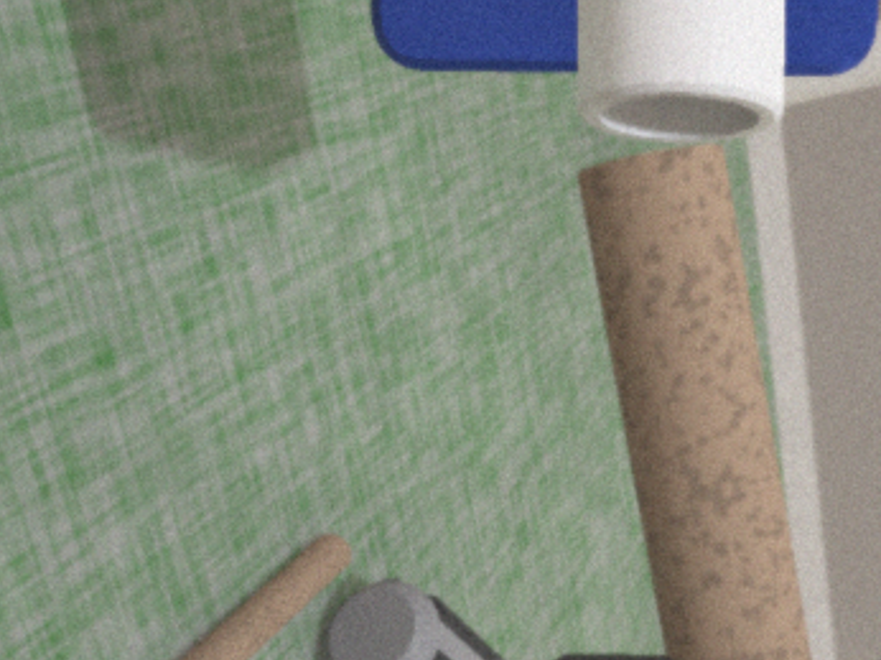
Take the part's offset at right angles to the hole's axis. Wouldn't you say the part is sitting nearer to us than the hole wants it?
Yes
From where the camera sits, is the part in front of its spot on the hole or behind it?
in front
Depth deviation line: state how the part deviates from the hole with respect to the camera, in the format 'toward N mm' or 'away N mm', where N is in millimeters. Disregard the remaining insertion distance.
toward 5 mm
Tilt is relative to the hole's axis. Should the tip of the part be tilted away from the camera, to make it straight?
Yes
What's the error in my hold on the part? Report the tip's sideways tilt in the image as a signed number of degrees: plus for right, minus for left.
-11.1°
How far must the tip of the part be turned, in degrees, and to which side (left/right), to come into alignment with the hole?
11.1 degrees, right
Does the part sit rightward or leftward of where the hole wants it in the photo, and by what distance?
Leftward, 2 mm
